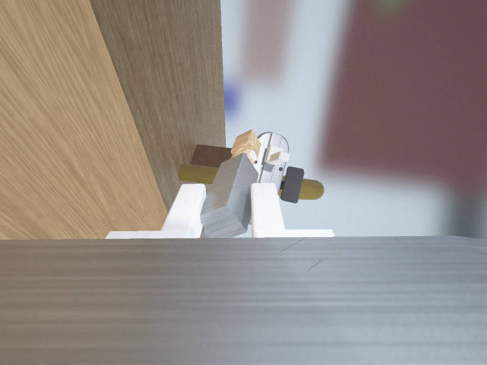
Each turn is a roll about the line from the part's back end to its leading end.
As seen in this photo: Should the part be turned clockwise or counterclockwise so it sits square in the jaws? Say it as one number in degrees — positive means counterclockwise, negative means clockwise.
-31
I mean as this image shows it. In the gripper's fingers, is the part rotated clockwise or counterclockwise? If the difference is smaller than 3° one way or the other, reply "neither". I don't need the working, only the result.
Counterclockwise
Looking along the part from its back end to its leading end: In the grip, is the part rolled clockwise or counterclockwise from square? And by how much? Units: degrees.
31° counterclockwise
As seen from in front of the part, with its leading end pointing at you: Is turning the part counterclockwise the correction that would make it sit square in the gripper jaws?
Yes
